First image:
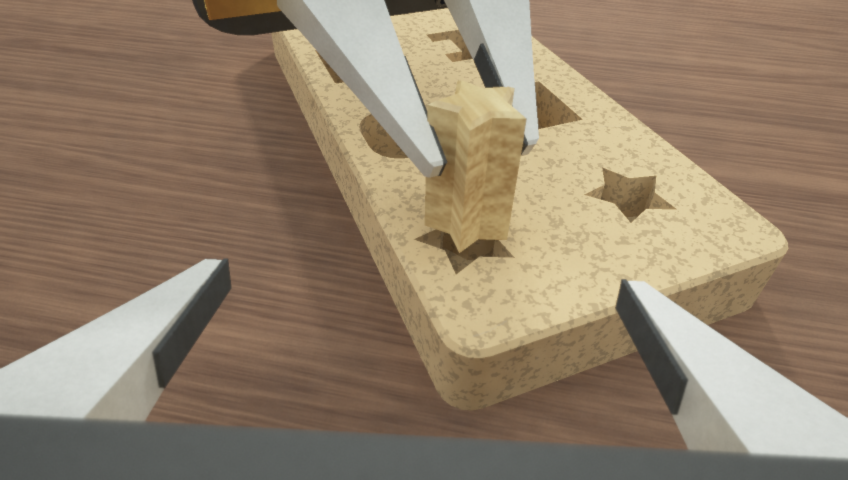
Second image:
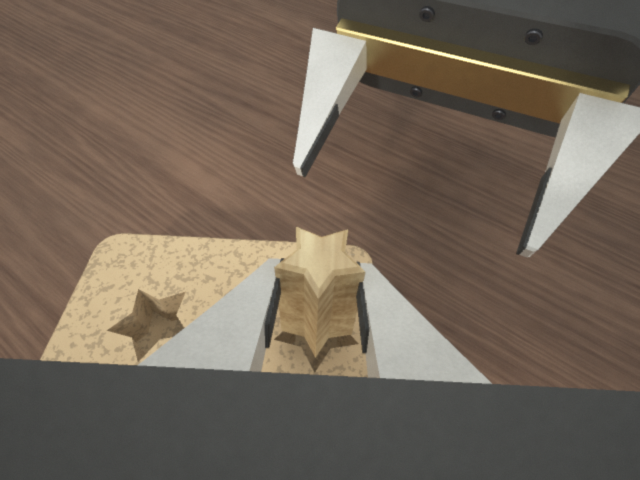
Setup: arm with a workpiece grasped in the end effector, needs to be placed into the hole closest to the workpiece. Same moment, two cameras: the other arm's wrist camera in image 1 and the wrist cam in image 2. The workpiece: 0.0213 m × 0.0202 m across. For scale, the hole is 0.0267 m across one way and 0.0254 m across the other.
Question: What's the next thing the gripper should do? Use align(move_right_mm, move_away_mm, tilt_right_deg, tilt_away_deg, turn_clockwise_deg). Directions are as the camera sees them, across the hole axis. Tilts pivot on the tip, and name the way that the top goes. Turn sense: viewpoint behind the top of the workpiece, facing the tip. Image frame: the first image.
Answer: align(0.0, 0.0, 0, 0, 0)
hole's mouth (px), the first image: [466, 237]
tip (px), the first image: [467, 226]
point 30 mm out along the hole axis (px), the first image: [475, 140]
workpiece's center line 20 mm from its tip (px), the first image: [473, 163]
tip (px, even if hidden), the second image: [317, 323]
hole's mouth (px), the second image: [316, 328]
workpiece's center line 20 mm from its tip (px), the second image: [318, 290]
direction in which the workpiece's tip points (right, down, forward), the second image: [-0.03, 0.61, 0.79]
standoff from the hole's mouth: 3.8 mm
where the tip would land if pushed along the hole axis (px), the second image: [316, 328]
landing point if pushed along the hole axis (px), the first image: [466, 237]
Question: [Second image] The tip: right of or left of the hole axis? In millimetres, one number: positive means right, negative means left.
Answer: 0.0
